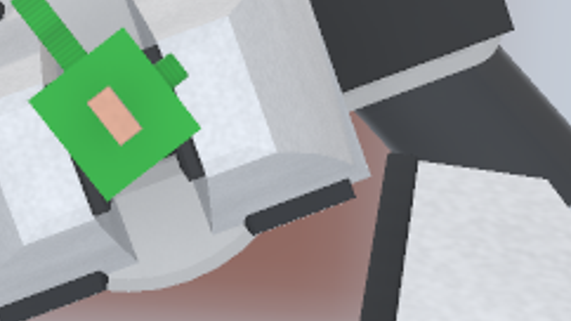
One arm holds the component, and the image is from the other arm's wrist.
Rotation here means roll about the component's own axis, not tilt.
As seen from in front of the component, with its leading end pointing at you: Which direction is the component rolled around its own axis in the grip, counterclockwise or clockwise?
counterclockwise

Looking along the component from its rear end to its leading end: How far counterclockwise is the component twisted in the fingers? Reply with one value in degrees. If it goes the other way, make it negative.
-18

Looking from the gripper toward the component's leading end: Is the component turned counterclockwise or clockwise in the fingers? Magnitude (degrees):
18° clockwise

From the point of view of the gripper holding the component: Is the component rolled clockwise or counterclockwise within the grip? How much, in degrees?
18° clockwise
